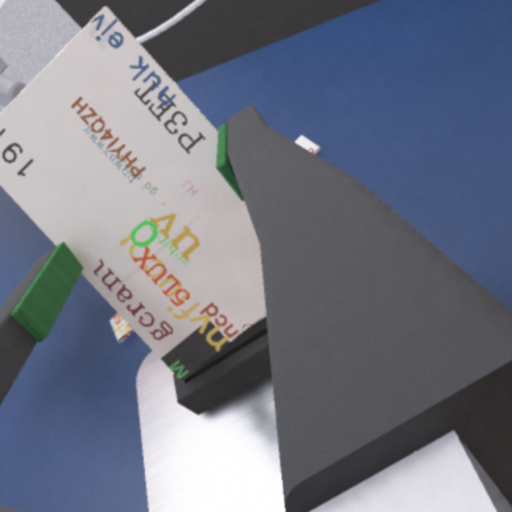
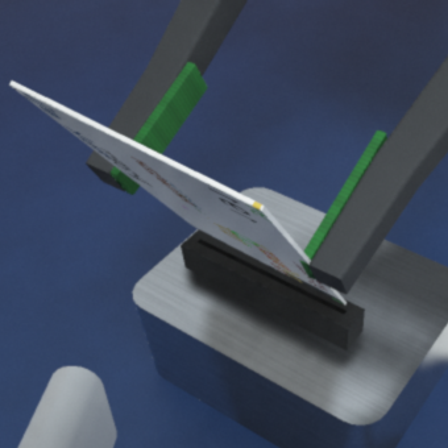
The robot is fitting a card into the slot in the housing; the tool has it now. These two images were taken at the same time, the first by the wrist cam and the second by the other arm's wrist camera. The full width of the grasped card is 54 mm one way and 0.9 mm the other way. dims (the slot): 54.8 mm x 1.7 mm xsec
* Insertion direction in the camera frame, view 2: [-0.01, 0.64, 0.77]
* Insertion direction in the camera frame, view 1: [0.55, 0.60, 0.58]
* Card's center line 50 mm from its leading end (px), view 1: x=127, y=182
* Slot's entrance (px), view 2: x=268, y=274
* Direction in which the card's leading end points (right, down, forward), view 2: [0.19, 0.16, 0.97]
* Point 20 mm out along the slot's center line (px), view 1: x=223, y=297
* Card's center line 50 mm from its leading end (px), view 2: x=206, y=209
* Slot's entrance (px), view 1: x=264, y=331
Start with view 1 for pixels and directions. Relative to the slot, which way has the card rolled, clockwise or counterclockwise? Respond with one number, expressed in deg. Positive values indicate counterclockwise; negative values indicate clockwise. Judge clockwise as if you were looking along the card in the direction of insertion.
1
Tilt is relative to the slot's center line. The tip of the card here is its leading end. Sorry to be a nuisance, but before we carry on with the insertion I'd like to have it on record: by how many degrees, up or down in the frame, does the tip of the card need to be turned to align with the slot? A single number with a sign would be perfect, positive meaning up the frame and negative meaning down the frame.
+7°
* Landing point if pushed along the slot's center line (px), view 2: x=268, y=275
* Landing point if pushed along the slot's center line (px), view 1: x=264, y=331
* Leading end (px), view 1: x=254, y=322
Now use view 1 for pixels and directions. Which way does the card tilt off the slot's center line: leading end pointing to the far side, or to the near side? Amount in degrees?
Near side, 32°
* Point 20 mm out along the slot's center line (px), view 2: x=264, y=225
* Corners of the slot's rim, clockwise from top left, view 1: x=186, y=377, x=346, y=277, x=349, y=282, x=187, y=383
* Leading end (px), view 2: x=267, y=263
